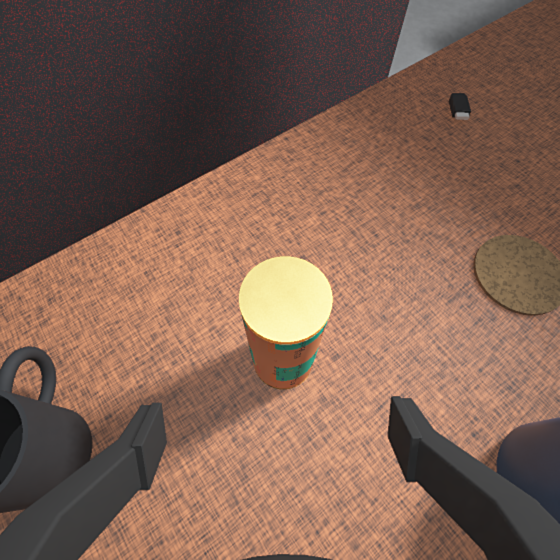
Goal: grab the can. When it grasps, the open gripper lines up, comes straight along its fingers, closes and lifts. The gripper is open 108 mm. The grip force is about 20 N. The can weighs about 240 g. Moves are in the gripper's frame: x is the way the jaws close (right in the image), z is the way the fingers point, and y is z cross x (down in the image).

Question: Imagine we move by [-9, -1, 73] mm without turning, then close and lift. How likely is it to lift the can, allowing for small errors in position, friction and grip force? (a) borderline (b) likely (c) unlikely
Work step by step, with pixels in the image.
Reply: Open fingertips: [180, 347] and [343, 343]
Their height above the table: 86 mm
Way in: clear.
The fingers overlap it by 29 mm from their tips.
Width at the pads: 50 mm
Once gripped, the pads press on it about 15° from head-on.
Weight: about 240 g
Center of mass: [284, 334]
The pads can hold that.
Answer: b

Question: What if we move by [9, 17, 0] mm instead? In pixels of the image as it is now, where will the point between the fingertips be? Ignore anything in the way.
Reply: [296, 447]

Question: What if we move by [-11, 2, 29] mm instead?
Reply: [257, 388]
